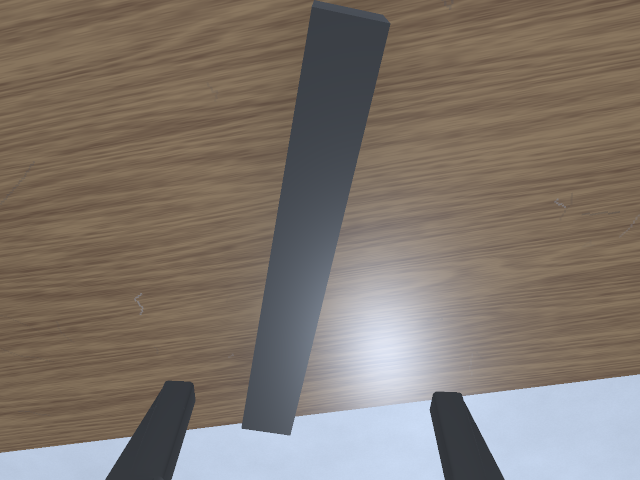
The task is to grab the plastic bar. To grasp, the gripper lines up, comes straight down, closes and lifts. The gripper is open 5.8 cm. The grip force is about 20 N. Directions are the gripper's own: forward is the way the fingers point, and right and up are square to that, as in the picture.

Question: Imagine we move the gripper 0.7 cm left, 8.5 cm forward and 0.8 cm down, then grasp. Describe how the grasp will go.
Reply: It's held firmly, and lifts cleanly.

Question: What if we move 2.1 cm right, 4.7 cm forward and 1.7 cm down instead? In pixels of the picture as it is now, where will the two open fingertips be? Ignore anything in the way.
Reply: (293, 323) and (461, 330)

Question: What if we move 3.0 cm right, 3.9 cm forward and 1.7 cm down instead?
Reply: (317, 343) and (492, 350)

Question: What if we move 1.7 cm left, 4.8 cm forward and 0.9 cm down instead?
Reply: (179, 299) and (351, 306)
